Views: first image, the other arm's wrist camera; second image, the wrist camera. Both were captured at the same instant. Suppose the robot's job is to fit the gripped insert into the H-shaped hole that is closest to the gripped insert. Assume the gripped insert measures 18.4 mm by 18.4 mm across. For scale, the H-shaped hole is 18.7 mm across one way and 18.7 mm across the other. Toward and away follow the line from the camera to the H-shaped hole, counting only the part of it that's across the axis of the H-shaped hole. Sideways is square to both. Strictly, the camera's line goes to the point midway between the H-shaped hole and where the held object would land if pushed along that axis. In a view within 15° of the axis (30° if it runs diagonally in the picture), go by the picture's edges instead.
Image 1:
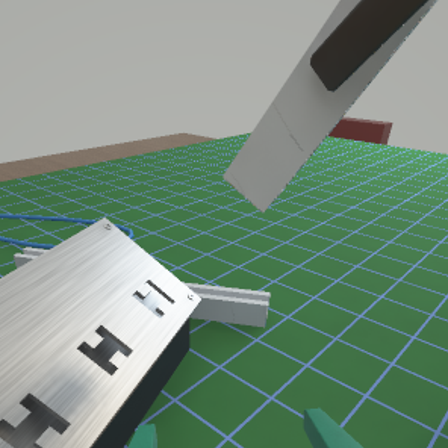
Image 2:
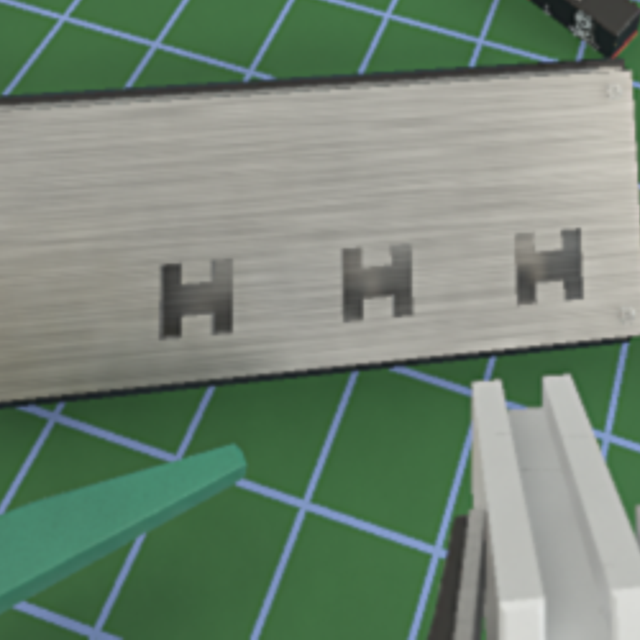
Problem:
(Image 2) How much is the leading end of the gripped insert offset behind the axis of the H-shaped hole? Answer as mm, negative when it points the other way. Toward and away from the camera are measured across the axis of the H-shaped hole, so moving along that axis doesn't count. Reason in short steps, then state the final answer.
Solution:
Image 2: tip at (521, 431), H-shaped hole at (549, 266)
Image 1: tip at (249, 189), H-shaped hole at (154, 298)
Let g be the gap along the axis, d the offset away from image 2's camera, and s the offset to the right in image 2
s ≈ -16.1 mm
In image 2 it looks 23.3 mm out along the axis: 0.29 g + 0.95 d + 0.1 s = 23.3
In image 1 it looks 51.9 mm out along the axis: 0.75 g + 0.12 d + 0.65 s = 51.9
Solving: g = 83.0 mm, d = 0.9 mm
Final answer: 0.9
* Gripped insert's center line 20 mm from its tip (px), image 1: (287, 139)
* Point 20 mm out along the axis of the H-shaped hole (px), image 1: (172, 274)
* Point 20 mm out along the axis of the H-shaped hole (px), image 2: (558, 288)
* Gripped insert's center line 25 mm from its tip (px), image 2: (537, 499)
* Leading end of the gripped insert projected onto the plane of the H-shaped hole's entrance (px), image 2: (494, 291)
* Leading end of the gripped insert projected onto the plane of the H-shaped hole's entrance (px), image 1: (148, 319)
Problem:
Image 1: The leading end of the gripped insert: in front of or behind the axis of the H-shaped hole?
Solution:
In front
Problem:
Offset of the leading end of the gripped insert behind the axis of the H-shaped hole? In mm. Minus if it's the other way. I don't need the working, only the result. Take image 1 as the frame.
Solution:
-15.6
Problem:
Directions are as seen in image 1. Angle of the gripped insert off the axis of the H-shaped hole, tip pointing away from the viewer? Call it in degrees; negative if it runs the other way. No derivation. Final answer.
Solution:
-1
